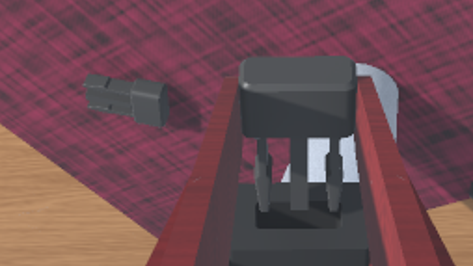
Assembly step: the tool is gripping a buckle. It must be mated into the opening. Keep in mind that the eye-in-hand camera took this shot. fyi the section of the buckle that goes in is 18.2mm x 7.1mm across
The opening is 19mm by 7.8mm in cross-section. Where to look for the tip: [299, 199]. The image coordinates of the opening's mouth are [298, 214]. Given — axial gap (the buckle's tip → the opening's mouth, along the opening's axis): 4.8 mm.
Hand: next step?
It's lined up and straight, so guide it straight in.

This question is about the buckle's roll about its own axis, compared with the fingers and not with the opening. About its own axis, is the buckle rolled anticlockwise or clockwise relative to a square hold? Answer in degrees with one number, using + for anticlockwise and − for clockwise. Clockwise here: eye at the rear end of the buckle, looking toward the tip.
0

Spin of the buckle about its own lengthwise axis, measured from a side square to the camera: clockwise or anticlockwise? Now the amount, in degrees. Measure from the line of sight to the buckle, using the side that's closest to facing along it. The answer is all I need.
0°
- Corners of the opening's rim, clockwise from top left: [255, 201], [341, 200], [343, 228], [254, 229]
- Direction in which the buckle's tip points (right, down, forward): [0.01, 0.77, 0.64]
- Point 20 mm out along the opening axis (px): [298, 149]
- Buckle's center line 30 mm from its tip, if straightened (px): [298, 93]
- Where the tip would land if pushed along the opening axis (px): [299, 214]
